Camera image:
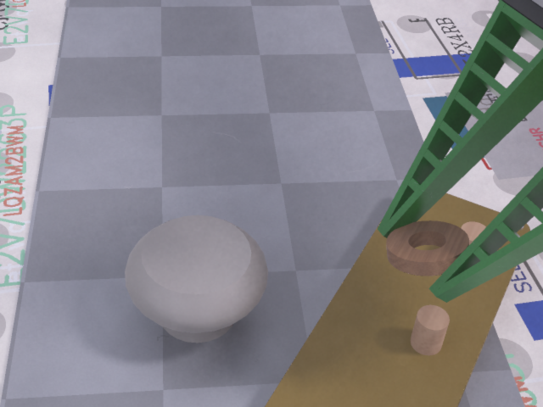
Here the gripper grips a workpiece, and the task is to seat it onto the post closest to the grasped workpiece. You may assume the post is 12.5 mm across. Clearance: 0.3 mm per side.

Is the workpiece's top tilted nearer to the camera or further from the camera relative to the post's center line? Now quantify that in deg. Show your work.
If it were straight, the workpiece would be seen about 46° from end-on
It's seen about 58° from end-on
Its top leans 58 - 46 = 12° further from the camera, so its leading end points nearer to the camera
So: 12 deg further
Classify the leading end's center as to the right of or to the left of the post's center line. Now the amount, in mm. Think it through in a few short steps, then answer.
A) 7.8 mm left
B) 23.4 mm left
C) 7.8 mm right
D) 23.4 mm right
Leading end at x=427, y=254, post at x=433, y=317
Gap along the axis ≈ 39.0 mm
Pushed straight on, it lands at x=409, y=325
Its miss has a component of 20.7 px to the left
Scale that way ≈ 2.67 px/mm
Offset = 20.7 / 2.67 = 7.8 mm
So: A
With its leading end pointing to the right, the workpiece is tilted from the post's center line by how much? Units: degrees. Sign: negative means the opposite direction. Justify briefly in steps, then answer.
Leading end at x=427, y=254
10 mm back along its center line: x=426, y=229
If it were straight, that would be at x=433, y=234
The difference has a component of 7.4 px to the left
At about 2.98 px/mm, that's 7.4 / 2.98 = 2.5 mm
Its top leans asin(2.5 / 10) = 14° that way, so its leading end points to the right
So: 14
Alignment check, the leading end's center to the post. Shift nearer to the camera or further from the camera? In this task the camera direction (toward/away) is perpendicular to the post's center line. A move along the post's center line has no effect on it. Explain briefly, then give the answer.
Leading end at x=427, y=254, post at x=433, y=317
Gap along the axis ≈ 39.0 mm
Pushed straight on, it lands at x=409, y=325
Its miss has a component of 14.0 px nearer to the camera
Scale that way ≈ 1.97 px/mm
Offset = 14.0 / 1.97 = 7.1 mm
So: Further
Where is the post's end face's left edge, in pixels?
x=417, y=312
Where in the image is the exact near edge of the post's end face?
x=430, y=329
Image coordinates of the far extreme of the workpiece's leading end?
x=435, y=234
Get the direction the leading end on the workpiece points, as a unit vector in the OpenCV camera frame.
[0.12, 0.88, 0.45]
